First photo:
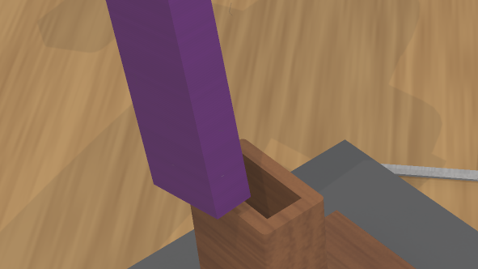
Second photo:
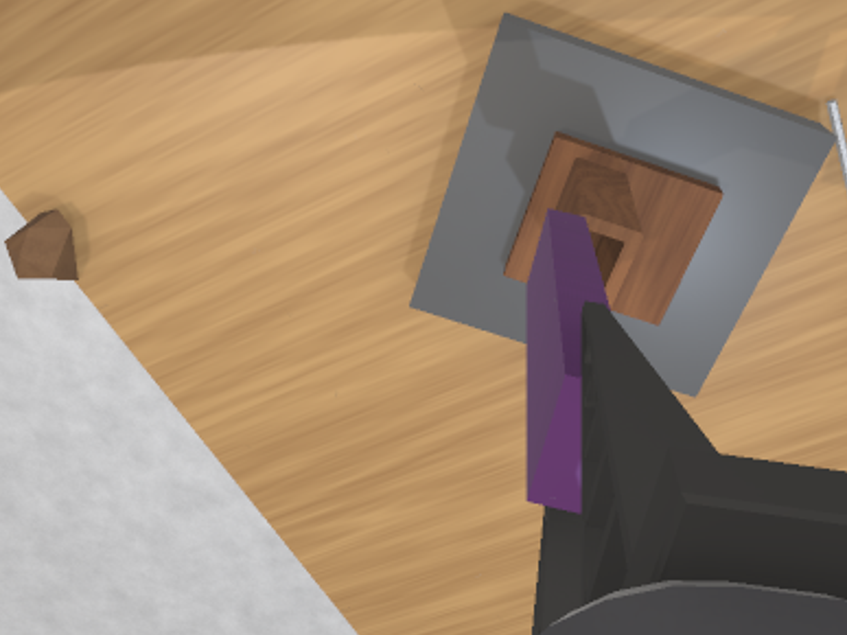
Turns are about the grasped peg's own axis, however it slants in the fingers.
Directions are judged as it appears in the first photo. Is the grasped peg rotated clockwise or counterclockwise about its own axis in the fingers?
Clockwise
